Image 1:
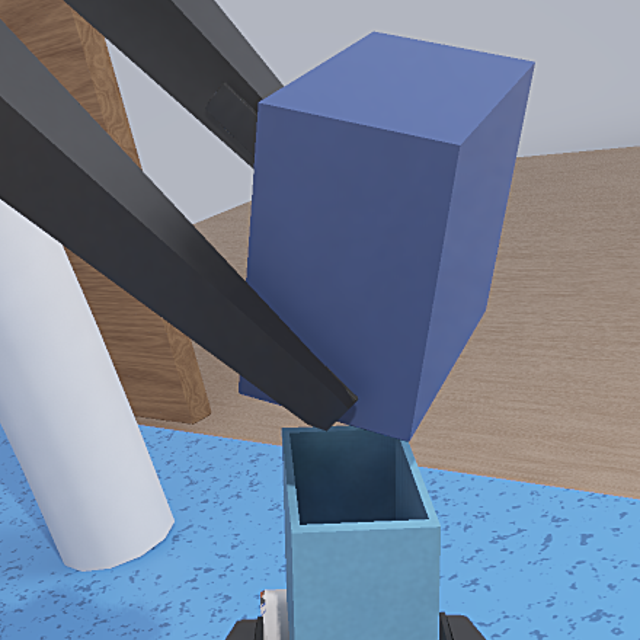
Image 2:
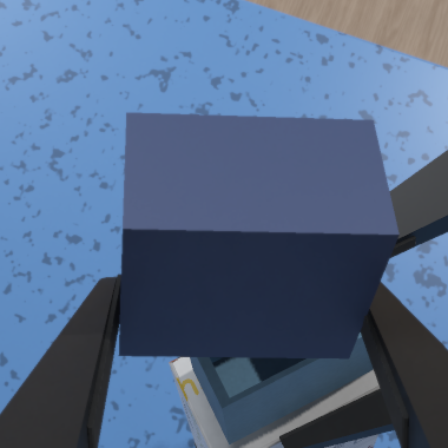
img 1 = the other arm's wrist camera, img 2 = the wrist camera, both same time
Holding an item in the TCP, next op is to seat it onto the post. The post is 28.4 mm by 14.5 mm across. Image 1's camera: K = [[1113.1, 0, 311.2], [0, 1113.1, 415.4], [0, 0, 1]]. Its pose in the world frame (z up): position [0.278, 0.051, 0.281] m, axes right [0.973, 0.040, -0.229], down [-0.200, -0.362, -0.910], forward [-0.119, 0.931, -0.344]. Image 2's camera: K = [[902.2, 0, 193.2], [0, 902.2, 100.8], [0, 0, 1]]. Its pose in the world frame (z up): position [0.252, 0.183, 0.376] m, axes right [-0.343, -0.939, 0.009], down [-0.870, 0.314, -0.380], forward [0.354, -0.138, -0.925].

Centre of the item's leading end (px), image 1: (372, 350)
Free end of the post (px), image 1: (352, 472)
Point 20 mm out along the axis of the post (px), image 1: (351, 291)
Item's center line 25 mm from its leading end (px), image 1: (403, 129)
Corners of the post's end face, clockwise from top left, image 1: (281, 427), (401, 423), (441, 526), (291, 533)
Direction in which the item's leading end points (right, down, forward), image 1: [-0.09, 0.84, 0.53]
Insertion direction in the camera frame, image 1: [0.02, 0.94, 0.35]
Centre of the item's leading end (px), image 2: (231, 301)
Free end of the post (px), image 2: (282, 324)
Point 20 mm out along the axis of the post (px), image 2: (283, 274)
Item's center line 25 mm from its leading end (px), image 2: (251, 195)
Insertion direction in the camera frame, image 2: [0.08, 0.55, 0.83]
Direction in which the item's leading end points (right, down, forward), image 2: [-0.07, 0.69, 0.72]
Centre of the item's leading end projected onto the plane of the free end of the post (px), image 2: (234, 328)
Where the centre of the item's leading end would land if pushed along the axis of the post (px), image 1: (372, 446)
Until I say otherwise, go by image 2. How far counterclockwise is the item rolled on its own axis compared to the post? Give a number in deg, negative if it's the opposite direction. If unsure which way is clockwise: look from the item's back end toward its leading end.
-24
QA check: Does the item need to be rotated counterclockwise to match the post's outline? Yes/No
Yes
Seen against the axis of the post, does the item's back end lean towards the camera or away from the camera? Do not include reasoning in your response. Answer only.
Away
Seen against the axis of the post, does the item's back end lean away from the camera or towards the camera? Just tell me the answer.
Away
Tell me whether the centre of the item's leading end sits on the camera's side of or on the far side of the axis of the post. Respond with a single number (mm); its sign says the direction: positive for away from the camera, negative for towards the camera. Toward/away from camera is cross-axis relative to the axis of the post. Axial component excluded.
-0.3
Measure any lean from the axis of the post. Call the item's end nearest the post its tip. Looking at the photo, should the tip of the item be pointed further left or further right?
It should be pointed further right.
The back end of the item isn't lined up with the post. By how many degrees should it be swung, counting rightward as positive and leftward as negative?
-9°
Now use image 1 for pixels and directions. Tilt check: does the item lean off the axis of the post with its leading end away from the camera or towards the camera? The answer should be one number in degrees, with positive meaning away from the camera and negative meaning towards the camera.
12
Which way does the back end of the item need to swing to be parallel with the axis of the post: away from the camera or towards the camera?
Away
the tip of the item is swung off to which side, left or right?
left
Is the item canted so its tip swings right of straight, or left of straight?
Left
